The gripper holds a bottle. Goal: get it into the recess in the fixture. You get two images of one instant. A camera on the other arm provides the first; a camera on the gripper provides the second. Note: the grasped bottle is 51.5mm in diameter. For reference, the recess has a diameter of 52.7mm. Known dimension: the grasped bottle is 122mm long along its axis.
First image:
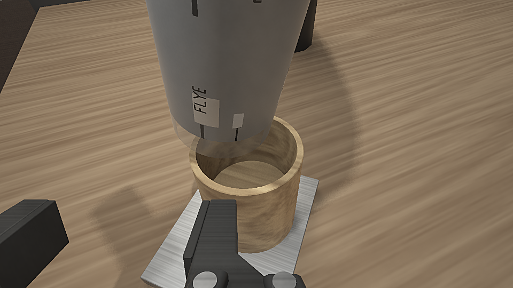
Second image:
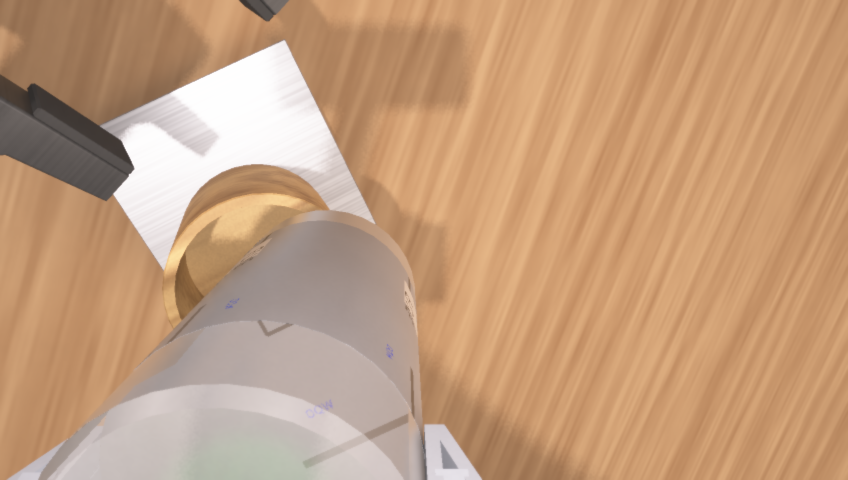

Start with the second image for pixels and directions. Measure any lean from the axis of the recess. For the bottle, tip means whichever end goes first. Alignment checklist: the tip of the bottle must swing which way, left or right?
left

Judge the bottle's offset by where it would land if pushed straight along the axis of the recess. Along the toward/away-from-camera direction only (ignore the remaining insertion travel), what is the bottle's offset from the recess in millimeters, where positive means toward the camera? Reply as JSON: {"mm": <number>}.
{"mm": -4}

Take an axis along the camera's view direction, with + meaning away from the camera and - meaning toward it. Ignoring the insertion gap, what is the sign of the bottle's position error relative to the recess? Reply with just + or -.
+

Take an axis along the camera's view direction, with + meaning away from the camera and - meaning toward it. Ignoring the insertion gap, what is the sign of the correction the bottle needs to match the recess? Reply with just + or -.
-

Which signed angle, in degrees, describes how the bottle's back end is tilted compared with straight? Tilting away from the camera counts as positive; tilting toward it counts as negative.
-4°

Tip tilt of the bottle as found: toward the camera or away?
As found, the tip is tilted 4° away from the camera.

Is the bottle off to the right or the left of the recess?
It's off to the right.

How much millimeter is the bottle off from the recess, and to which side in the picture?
18 mm to the right

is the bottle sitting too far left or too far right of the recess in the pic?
too far right
